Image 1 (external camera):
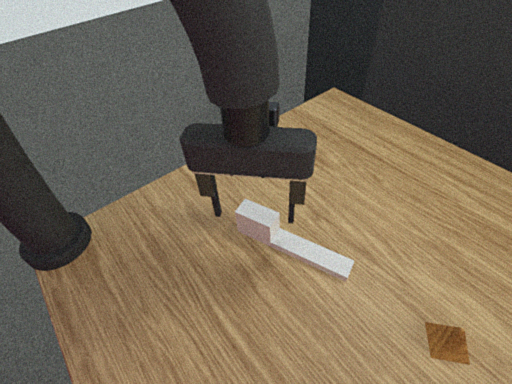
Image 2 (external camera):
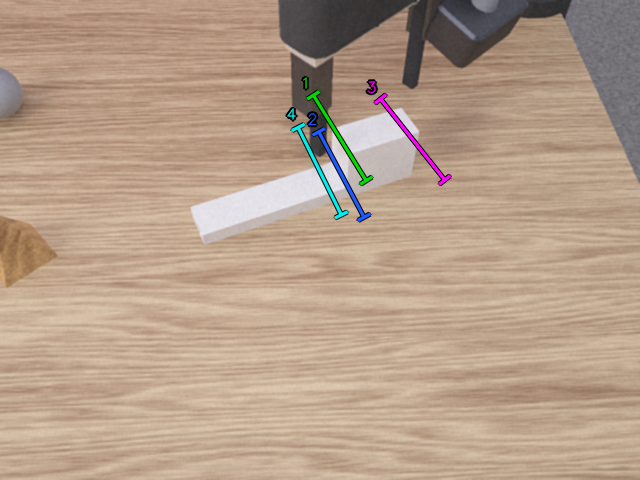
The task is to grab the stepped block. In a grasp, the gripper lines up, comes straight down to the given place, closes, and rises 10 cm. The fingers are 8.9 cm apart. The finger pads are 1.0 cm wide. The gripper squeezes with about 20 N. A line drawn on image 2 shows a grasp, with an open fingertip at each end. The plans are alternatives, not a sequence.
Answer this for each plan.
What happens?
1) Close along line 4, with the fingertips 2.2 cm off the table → The fingers miss it, and close on air.
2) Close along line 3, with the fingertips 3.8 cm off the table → It's held firmly, and lifts cleanly.
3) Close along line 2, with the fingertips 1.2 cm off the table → It's held firmly, and lifts cleanly.
